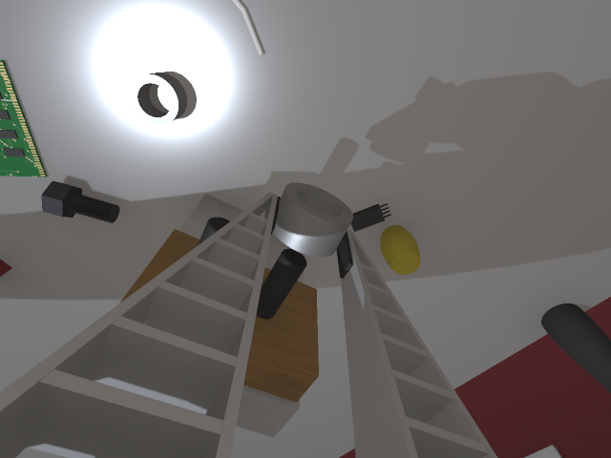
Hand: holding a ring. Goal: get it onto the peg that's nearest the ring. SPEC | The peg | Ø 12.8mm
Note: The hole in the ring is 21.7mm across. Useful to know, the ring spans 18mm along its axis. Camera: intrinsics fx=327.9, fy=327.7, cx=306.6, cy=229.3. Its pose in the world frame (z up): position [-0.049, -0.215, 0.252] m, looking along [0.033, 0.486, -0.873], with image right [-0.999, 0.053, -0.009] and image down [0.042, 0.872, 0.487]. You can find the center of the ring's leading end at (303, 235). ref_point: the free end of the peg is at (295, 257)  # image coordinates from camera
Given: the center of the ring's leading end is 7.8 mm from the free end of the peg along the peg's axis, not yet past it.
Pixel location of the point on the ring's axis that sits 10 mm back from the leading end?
(312, 217)

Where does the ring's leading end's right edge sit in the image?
(335, 251)

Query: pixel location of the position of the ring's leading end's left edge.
(272, 218)

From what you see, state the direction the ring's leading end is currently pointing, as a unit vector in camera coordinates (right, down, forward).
[-0.39, 0.80, 0.45]

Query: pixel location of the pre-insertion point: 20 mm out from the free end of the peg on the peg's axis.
(316, 222)

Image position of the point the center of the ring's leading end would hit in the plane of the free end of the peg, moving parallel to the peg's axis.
(295, 247)

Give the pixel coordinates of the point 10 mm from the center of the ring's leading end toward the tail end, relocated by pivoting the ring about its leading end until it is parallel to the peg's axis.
(314, 217)

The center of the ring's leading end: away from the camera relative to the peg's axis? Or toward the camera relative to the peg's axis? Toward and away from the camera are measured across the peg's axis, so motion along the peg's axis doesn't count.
away

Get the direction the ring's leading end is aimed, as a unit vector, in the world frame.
[0.44, 0.90, 0.00]

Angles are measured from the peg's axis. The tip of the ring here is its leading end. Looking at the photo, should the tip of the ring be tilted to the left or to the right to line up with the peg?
To the left.

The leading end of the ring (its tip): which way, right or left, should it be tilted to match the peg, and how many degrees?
Left, 5°

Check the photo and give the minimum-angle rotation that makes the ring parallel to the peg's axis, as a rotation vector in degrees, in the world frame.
[0, 0, -5]

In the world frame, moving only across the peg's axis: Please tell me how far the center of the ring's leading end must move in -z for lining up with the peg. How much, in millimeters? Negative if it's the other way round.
-7.8
